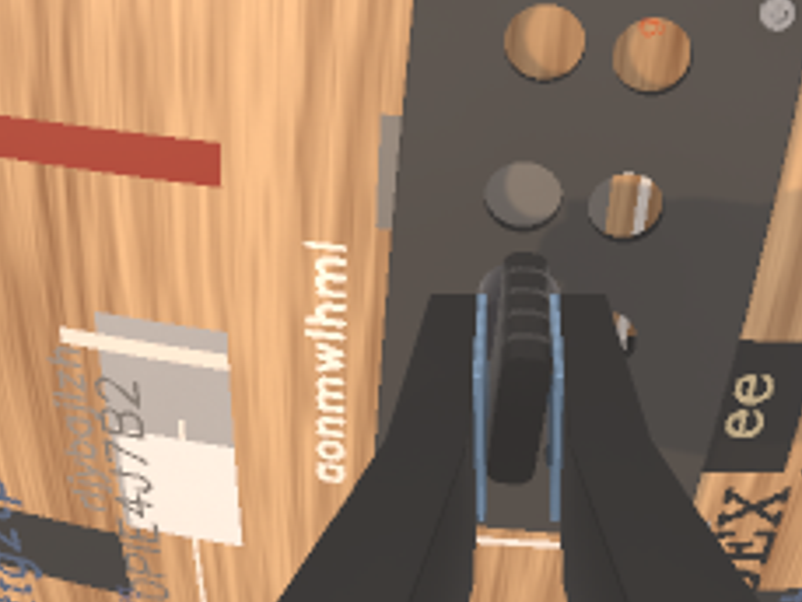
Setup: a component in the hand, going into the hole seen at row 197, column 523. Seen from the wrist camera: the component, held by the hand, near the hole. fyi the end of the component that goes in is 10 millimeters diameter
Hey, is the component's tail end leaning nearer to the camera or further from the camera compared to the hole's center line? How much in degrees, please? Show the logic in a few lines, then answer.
If it were straight, the component would be seen about 31° from end-on
It's seen about 31° from end-on
Its tail end leans 31 - 31 = 0°
Answer: 0°

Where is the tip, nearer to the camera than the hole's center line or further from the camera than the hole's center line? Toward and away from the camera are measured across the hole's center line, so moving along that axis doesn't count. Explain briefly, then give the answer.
Tip at (518, 295), hole at (523, 197)
Gap along the axis ≈ 14.2 mm
Pushed straight in, it lands at (518, 242)
Its miss has a component of 44.6 px further from the camera
Scale that way ≈ 6.64 px/mm
Offset = 44.6 / 6.64 = 6.7 mm
Answer: Further
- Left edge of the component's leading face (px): (479, 295)
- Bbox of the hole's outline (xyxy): [484, 162, 562, 232]
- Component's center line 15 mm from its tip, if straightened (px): (518, 363)
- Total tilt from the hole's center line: 0°
